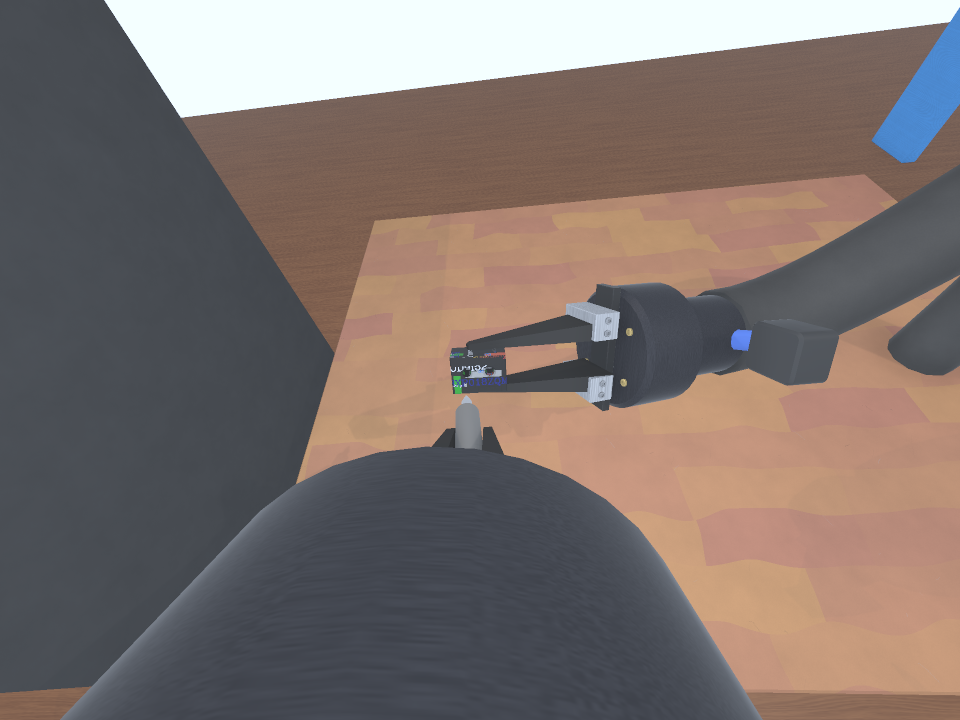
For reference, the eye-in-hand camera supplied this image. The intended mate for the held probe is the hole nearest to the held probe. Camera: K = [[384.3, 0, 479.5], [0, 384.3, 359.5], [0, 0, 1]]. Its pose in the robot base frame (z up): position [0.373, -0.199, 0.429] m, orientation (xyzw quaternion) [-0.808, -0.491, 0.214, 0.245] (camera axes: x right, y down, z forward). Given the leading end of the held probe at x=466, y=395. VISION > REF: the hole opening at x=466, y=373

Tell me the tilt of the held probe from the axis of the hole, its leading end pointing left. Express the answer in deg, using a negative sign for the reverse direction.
4
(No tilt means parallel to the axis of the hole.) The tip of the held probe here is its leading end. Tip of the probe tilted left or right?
Left
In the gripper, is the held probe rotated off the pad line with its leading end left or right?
left
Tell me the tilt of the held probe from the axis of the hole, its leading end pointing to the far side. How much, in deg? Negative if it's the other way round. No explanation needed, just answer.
1
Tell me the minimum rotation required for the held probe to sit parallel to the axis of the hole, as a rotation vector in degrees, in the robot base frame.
[2, -1, -3]
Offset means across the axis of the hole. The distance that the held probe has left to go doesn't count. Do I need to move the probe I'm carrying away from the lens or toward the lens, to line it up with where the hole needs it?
I need to move it toward the lens.
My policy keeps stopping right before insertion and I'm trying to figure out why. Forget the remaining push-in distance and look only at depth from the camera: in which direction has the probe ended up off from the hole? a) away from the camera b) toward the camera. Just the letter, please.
a
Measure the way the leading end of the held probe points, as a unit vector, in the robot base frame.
[-0.81, 0.26, -0.52]
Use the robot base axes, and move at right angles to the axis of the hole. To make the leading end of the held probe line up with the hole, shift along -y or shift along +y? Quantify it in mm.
0 mm
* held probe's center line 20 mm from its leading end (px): x=467, y=414
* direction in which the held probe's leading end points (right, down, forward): [-0.06, -0.35, 0.94]
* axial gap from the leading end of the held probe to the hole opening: 26 mm
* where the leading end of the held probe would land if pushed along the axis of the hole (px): x=468, y=376
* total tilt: 4°
